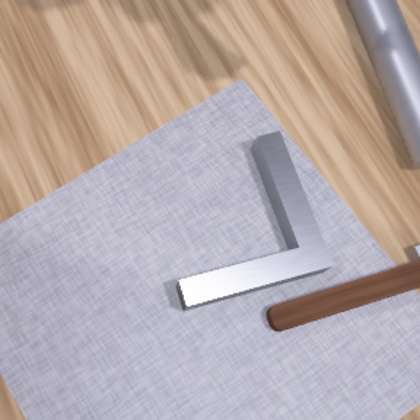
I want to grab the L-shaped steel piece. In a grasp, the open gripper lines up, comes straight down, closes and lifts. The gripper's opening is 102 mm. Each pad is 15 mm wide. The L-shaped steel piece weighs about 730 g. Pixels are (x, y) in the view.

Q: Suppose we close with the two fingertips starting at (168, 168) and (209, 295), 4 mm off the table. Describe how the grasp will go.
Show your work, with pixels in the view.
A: Way in: a finger hits the L-shaped steel piece at (225, 288).
Answer: A finger hits the L-shaped steel piece on the way in.
